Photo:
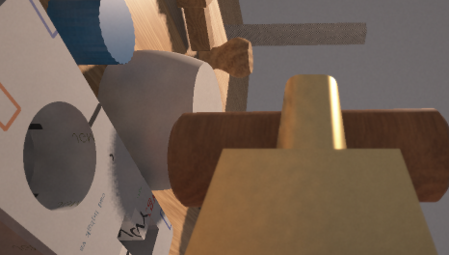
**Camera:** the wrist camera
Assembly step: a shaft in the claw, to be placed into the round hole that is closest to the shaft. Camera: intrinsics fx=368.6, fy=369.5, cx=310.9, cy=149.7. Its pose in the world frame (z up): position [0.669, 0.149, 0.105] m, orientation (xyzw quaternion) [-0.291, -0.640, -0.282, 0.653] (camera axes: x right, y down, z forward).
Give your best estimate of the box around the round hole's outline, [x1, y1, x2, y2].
[23, 101, 96, 211]
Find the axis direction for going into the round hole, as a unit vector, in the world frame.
[0.00, 0.00, -1.00]
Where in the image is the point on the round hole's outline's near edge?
(23, 156)
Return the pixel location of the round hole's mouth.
(65, 156)
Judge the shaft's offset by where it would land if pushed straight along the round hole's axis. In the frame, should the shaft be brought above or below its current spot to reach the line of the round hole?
Above
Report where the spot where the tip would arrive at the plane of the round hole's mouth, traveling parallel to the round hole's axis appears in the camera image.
(67, 161)
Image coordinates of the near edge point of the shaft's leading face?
(167, 160)
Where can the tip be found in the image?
(182, 159)
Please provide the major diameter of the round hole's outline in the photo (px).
110 px
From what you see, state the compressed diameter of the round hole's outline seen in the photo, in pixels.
73 px
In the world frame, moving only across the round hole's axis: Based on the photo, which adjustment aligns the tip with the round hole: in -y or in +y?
-y
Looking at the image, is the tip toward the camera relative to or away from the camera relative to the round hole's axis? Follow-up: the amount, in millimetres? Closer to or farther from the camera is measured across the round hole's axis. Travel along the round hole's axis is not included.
Away, 1 mm
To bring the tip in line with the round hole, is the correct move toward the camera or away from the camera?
Toward
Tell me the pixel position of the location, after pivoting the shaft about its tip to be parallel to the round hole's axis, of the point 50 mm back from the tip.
(332, 156)
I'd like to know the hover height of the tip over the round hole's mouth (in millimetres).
38 mm
